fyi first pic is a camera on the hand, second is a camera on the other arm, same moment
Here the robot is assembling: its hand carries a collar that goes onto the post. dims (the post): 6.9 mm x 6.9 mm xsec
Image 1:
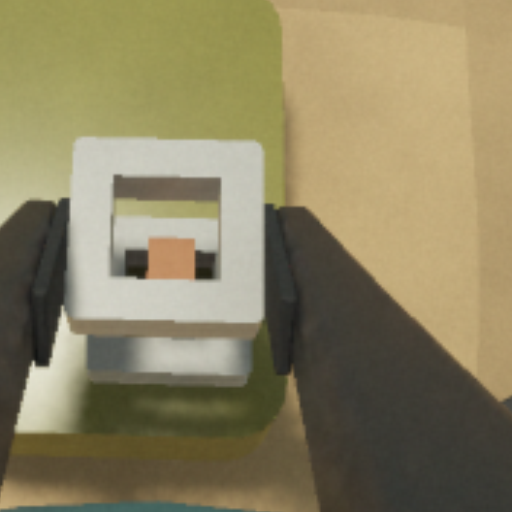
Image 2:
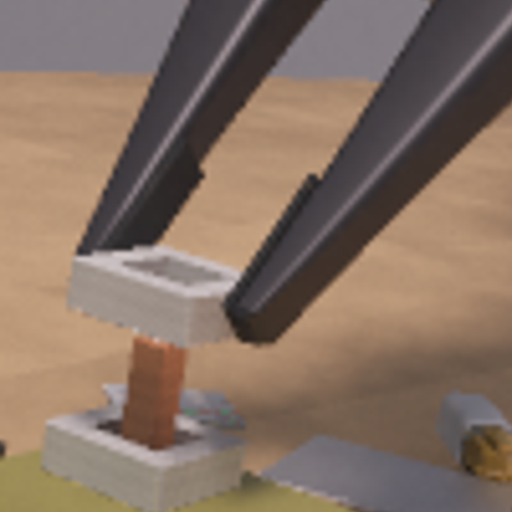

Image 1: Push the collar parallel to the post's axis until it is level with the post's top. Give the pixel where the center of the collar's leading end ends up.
[165, 258]
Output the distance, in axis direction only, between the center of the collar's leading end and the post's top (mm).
4.3 mm
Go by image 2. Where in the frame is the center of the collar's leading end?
[169, 319]
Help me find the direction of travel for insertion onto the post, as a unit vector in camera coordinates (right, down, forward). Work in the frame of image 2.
[-0.19, 0.96, 0.18]
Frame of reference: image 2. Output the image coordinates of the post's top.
[161, 341]
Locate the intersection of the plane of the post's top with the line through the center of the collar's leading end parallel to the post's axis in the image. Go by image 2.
[165, 343]
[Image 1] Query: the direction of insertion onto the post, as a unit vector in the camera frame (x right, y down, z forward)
[0.01, 0.34, 0.94]
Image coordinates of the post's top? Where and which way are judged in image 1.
[171, 259]
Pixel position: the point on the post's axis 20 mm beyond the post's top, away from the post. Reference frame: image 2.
[179, 231]
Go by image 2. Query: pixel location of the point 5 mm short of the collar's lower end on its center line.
[173, 291]
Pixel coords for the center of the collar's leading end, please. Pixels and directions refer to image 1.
[165, 248]
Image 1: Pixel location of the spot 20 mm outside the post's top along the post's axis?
[173, 208]
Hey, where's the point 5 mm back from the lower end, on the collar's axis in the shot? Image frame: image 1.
[165, 236]
